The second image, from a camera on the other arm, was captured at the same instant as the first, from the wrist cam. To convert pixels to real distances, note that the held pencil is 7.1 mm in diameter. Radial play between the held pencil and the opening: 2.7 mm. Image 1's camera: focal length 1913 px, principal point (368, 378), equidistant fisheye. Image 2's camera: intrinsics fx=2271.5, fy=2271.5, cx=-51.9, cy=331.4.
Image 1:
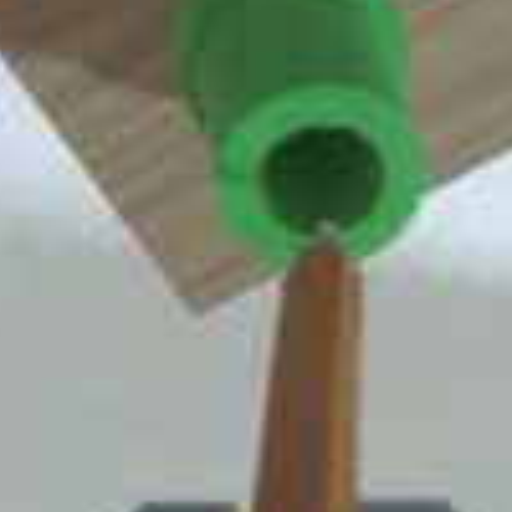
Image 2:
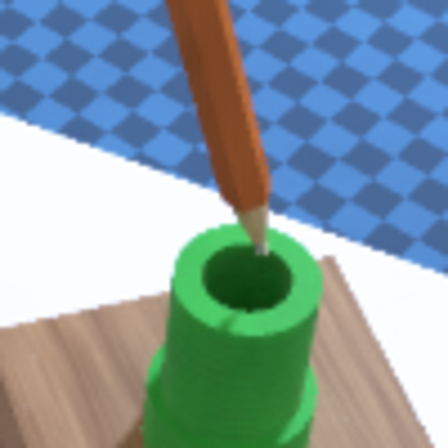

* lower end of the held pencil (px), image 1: (327, 225)
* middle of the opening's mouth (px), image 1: (321, 181)
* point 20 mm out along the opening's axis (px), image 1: (348, 297)
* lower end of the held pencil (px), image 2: (262, 253)
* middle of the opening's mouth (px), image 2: (247, 277)
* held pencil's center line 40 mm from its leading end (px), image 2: (212, 63)
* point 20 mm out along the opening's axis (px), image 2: (261, 176)
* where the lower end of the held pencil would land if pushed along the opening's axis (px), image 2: (259, 280)
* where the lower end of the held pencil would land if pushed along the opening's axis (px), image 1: (321, 195)
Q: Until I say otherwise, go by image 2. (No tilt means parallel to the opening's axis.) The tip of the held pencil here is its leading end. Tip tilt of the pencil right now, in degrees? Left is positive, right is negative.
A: -13.6°
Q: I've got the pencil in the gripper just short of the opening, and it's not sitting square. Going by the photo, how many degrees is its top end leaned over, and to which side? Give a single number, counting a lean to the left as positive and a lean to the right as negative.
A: 13.6°
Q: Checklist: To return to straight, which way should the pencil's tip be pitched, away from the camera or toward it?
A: The tip should be pitched 8.1° toward the camera.
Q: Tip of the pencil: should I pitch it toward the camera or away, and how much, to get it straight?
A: Toward, 8.1°
